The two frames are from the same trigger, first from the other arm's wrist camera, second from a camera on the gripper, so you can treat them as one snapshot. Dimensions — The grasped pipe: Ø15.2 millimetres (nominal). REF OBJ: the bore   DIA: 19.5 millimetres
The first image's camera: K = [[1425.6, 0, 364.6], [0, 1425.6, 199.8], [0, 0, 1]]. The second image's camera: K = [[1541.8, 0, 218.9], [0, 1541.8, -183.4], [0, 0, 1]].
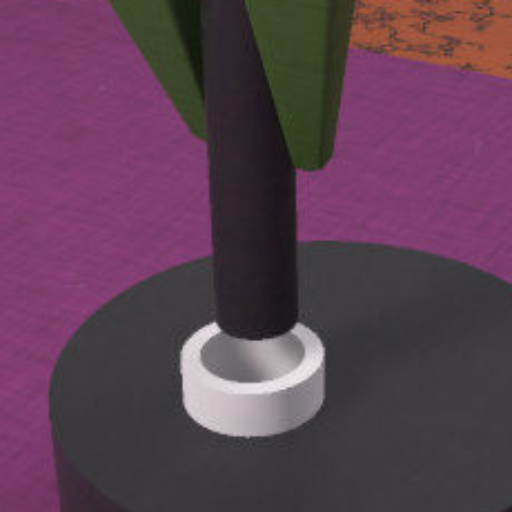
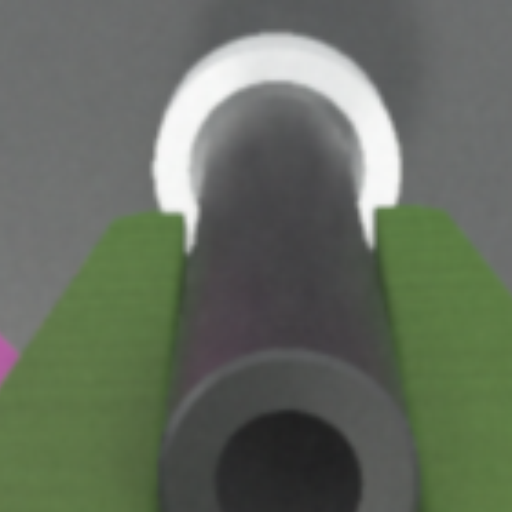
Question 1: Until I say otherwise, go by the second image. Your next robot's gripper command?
Move the grasped pipe 1.8 mm down in the image. Then guide it straight in.
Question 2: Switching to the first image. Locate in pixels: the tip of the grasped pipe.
[257, 317]
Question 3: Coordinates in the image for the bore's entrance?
[252, 353]
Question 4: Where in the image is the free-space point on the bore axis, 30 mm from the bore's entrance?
[247, 209]
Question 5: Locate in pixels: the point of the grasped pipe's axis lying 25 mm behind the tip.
[253, 197]
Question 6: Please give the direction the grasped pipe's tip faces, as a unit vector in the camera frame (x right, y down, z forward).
[-0.01, 0.89, 0.46]
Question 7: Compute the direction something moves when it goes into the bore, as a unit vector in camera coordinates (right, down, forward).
[-0.01, 0.89, 0.46]
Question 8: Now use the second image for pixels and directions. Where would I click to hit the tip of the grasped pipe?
[277, 168]
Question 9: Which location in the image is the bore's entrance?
[276, 169]
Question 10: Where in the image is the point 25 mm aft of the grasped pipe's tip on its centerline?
[279, 239]
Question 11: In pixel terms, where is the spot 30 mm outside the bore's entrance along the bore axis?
[279, 253]
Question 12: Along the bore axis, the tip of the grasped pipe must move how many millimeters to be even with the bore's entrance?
6.7 mm
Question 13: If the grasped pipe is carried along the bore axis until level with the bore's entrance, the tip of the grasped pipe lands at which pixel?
[276, 153]
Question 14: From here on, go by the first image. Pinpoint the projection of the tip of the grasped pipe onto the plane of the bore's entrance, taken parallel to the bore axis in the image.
[258, 348]
